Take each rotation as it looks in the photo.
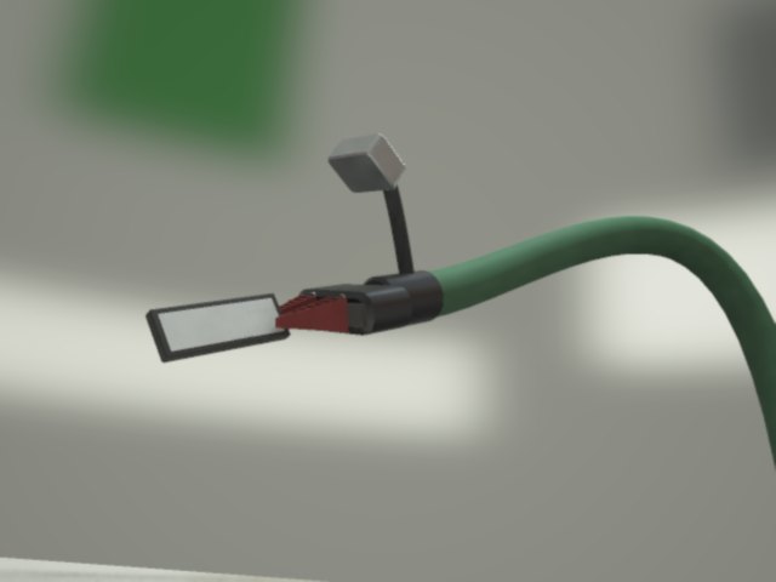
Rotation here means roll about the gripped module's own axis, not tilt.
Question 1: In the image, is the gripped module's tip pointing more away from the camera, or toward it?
Toward

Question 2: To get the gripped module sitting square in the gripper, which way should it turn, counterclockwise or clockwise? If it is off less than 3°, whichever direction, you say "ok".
Clockwise
